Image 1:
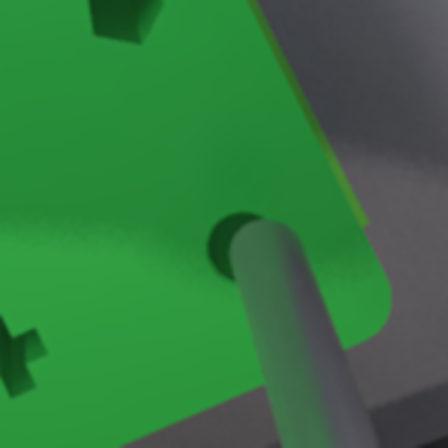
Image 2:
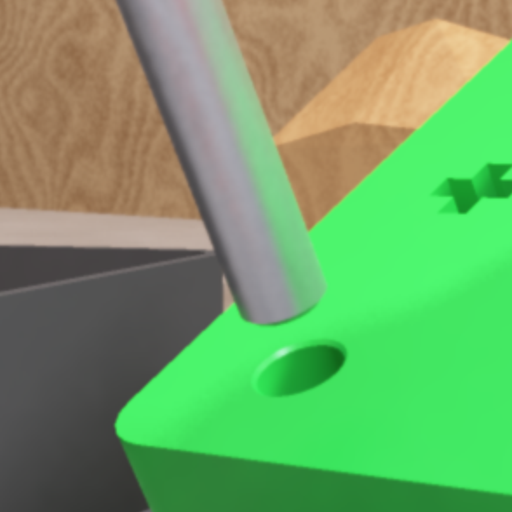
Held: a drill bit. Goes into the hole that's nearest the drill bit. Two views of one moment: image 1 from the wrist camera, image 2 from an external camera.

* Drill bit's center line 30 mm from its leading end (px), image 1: (328,438)
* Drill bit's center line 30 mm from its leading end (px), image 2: (176,19)

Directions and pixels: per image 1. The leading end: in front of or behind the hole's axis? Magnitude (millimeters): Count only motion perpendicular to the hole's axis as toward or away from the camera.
In front, 4.7 mm

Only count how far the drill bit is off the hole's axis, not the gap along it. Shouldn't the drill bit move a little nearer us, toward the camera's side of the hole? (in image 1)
No
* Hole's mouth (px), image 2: (299,367)
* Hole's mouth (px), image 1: (245,250)
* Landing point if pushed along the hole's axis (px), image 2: (317,387)
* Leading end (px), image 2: (286,307)
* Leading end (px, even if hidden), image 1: (266,250)

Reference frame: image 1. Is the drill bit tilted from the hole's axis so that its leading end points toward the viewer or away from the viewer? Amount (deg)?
Toward, 2°

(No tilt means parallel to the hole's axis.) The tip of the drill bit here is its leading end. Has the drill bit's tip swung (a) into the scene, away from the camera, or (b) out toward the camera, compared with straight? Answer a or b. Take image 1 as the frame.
b

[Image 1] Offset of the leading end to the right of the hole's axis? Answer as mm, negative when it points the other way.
2.3

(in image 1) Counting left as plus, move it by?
2.3 mm
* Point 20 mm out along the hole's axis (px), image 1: (280,350)
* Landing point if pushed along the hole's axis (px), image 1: (250,210)

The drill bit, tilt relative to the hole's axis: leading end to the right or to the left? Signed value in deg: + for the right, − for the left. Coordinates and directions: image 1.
1
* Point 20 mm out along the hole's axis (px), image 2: (232,193)
